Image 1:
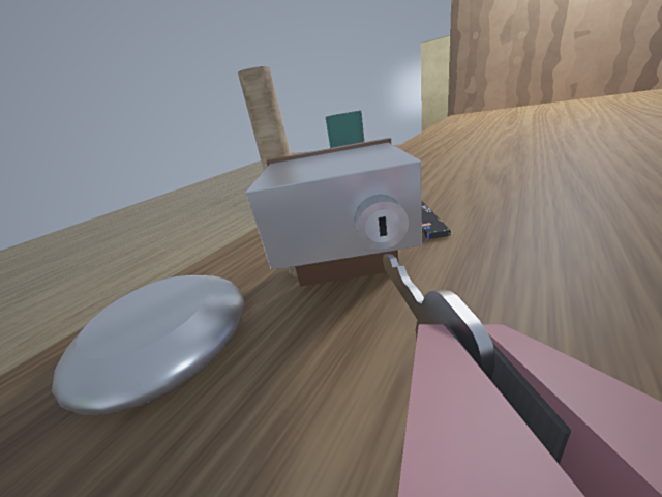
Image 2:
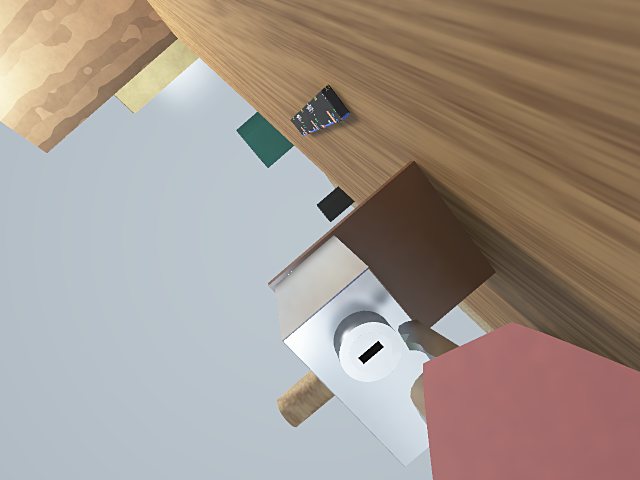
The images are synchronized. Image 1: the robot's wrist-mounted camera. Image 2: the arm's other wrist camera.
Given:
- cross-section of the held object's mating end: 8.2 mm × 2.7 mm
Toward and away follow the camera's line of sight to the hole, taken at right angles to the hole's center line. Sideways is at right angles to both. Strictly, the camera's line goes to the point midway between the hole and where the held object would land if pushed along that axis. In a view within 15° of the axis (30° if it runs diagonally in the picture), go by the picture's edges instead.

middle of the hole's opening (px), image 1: (382, 226)
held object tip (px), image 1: (386, 256)
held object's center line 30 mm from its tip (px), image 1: (420, 305)
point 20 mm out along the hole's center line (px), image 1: (394, 250)
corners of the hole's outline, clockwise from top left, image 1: (378, 217), (385, 216), (387, 235), (379, 236)
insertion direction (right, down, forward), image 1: [-0.03, -0.47, 0.88]
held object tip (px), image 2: (404, 327)
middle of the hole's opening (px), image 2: (370, 352)
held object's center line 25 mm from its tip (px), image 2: (437, 351)
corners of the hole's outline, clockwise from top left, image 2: (357, 357), (378, 340), (384, 347), (363, 364)
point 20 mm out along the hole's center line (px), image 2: (392, 387)
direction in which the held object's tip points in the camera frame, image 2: [-0.10, -0.02, 1.00]
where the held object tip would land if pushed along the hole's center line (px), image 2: (402, 325)
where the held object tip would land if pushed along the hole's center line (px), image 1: (385, 255)

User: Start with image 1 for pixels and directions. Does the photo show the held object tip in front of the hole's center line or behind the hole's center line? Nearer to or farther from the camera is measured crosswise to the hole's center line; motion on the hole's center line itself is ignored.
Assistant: behind

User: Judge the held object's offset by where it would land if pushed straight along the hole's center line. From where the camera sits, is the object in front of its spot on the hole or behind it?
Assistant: behind

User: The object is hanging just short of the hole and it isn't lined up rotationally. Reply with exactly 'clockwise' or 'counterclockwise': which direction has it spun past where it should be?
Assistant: clockwise

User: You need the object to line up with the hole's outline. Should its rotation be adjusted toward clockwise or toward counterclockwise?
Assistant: It should be adjusted toward counterclockwise.

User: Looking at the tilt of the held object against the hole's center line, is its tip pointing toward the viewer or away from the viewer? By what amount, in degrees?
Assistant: toward, 7 deg

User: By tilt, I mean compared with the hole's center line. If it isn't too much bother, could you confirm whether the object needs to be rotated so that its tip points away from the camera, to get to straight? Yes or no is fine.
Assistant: Yes

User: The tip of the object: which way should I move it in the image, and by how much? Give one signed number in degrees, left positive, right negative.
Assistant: -7°

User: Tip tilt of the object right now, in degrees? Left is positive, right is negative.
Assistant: +7°

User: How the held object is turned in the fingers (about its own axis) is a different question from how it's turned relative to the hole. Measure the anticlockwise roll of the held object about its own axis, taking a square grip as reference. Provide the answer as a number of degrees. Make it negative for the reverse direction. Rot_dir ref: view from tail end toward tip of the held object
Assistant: -2
